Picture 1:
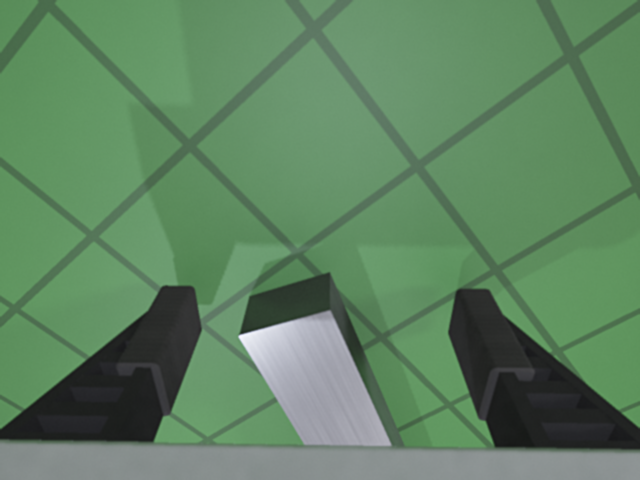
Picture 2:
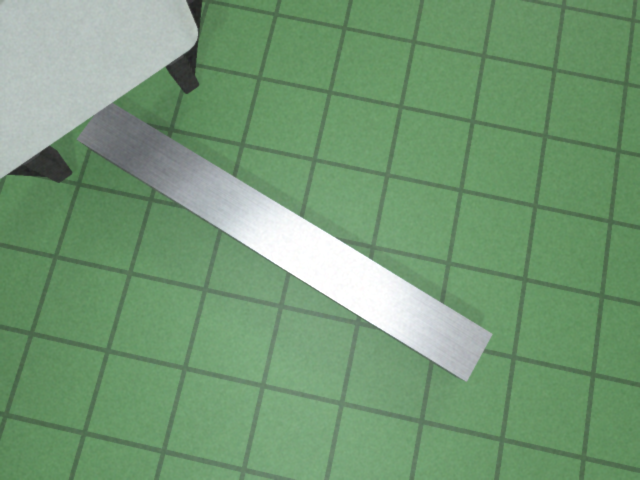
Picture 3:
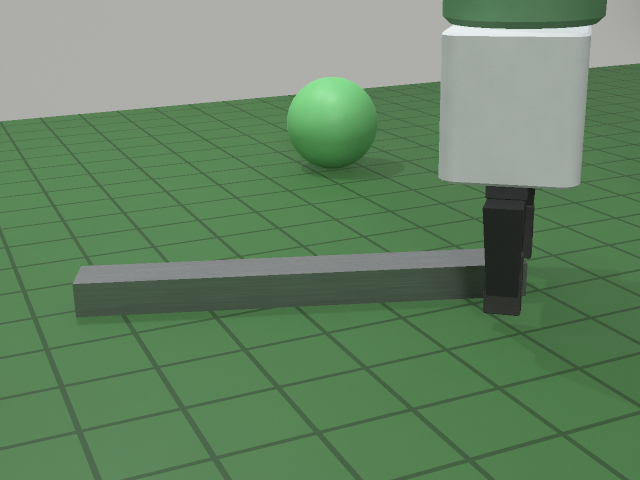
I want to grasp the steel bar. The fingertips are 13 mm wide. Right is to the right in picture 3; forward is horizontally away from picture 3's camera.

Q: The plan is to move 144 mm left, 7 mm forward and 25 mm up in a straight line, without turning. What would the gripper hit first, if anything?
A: Nothing
